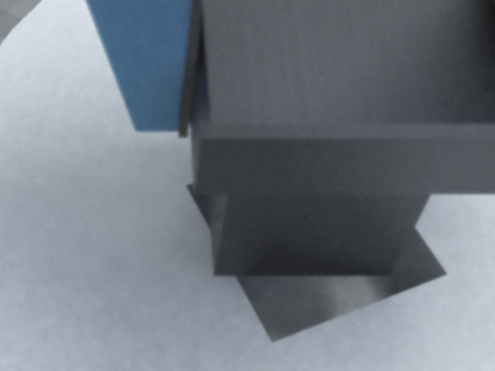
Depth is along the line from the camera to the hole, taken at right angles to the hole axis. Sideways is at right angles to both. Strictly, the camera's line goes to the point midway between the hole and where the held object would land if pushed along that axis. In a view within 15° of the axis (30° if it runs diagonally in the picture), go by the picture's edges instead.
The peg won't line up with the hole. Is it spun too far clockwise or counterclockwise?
It's spun 22° too far clockwise.
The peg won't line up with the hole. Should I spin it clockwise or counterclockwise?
Spin it 22° counterclockwise.
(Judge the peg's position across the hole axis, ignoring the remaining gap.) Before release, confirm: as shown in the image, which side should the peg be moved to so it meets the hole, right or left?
Right
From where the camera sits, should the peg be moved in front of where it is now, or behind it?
in front
